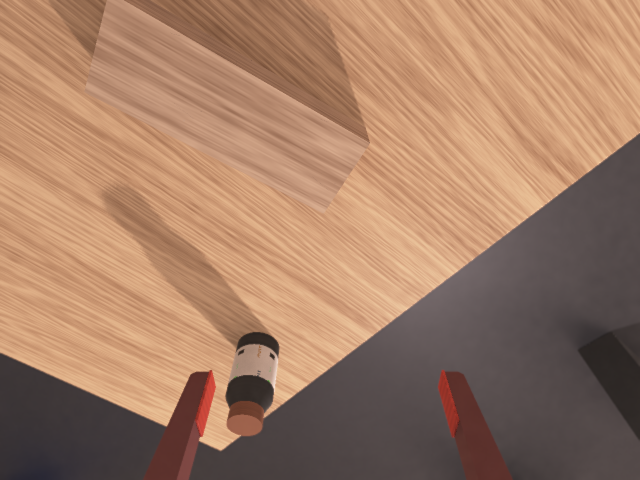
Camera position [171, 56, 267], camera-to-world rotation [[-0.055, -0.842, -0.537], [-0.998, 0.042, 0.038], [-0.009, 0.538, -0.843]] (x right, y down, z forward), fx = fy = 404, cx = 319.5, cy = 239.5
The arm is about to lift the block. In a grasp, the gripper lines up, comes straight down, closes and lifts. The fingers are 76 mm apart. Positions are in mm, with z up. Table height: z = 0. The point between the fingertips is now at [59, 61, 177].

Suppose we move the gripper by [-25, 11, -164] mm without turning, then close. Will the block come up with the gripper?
No

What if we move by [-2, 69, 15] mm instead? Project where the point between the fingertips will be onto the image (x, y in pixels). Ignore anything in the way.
[108, 429]

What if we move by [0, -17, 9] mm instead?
[379, 400]
